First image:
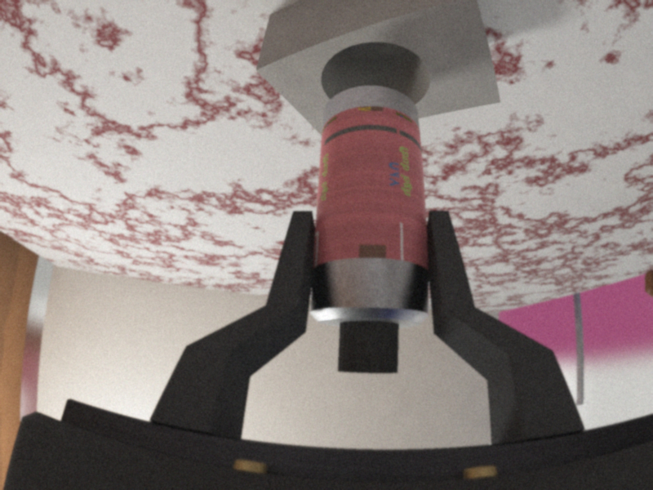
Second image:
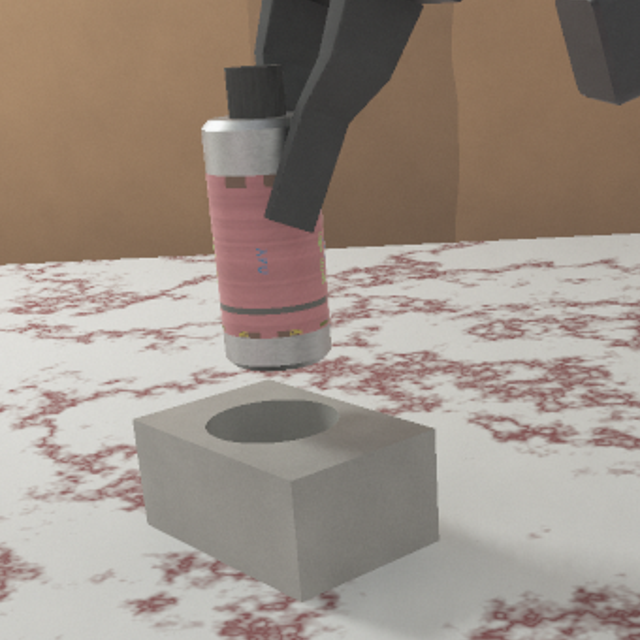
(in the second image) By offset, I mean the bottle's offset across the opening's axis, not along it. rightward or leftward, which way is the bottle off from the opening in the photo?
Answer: rightward
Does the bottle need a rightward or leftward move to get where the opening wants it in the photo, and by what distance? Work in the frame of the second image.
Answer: Leftward, 3 mm
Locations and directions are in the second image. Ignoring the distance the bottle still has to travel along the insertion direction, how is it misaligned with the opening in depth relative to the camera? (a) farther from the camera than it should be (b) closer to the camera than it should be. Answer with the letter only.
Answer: a
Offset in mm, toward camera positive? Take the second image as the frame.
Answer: -3 mm
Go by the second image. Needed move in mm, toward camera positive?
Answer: 3 mm
